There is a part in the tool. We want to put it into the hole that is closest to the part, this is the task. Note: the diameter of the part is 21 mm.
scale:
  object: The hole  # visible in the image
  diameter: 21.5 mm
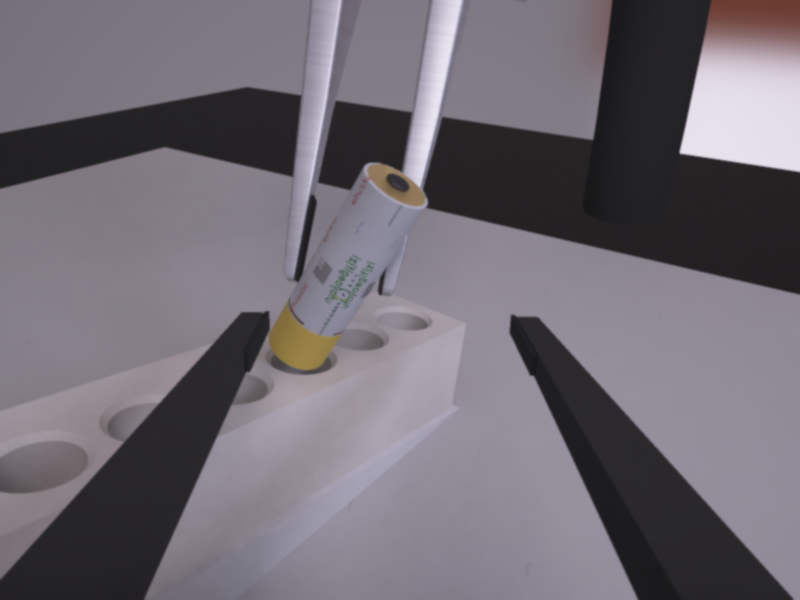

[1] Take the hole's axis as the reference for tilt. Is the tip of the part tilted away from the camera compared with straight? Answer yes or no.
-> yes

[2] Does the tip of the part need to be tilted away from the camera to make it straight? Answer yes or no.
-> no

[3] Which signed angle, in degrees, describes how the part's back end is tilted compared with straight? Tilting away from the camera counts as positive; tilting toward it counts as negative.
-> -17°

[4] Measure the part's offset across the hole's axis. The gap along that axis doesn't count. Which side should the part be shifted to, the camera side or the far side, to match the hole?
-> The far side, 4.5 mm.

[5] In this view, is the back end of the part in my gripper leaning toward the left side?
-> No

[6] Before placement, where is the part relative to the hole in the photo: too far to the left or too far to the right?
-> It's too far to the left.

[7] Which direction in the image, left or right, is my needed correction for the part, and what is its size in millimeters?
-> Right, 1.9 mm

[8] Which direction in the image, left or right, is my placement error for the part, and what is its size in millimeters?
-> Left, 1.9 mm
